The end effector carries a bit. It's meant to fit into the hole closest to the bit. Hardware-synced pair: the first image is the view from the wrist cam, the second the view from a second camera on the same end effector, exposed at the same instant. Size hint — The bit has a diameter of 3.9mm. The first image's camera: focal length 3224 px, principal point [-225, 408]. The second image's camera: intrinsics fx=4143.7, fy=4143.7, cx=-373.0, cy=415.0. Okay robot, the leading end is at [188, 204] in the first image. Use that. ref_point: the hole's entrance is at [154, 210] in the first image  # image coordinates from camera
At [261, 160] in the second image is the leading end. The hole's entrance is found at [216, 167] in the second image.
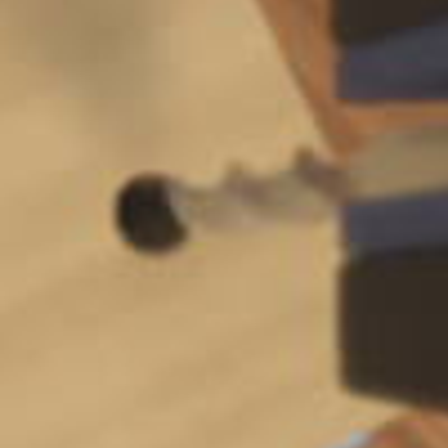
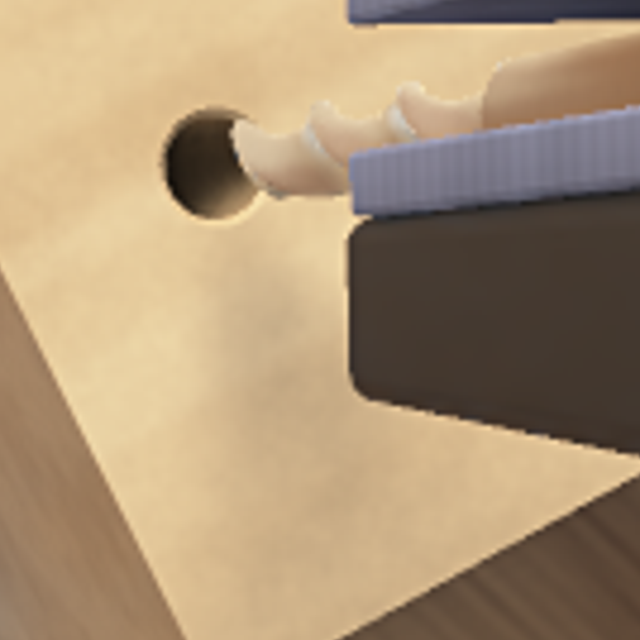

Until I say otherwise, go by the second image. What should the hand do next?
It's lined up and straight, so guide it straight in.
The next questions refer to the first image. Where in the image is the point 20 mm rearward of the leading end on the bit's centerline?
[323, 182]
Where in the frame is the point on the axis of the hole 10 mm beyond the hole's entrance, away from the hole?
[212, 200]
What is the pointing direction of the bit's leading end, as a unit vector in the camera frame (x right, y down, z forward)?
[-0.19, -0.01, 0.98]
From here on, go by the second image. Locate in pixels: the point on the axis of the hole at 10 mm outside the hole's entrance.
[294, 154]
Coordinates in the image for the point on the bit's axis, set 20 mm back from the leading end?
[435, 129]
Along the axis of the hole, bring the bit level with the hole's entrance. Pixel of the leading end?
[216, 167]
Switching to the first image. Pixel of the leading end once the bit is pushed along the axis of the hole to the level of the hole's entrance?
[154, 210]
